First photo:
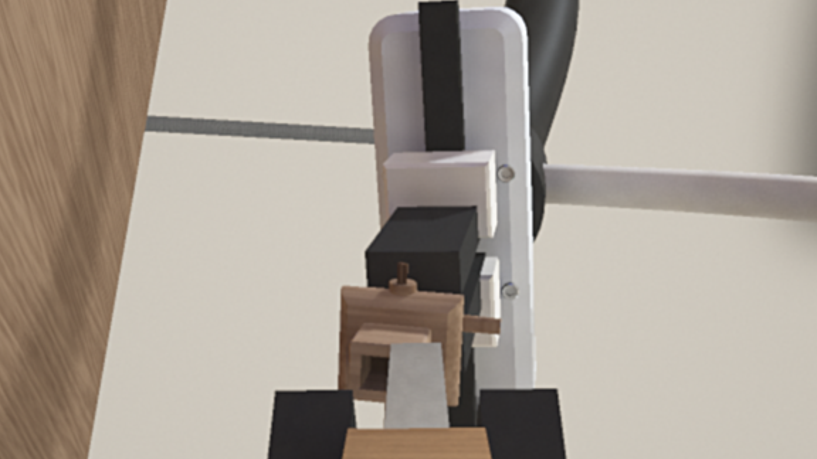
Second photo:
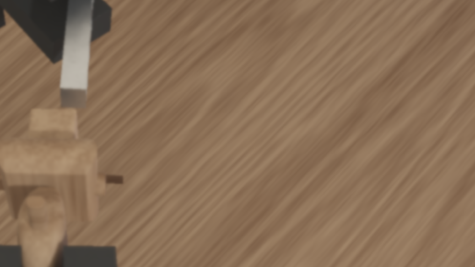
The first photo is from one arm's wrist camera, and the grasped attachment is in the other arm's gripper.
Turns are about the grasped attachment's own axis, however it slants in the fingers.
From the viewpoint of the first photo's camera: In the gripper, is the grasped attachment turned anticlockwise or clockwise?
clockwise
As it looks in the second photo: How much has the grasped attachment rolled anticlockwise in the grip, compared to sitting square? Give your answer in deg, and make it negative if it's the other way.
5
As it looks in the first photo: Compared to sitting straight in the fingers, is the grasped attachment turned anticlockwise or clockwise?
clockwise
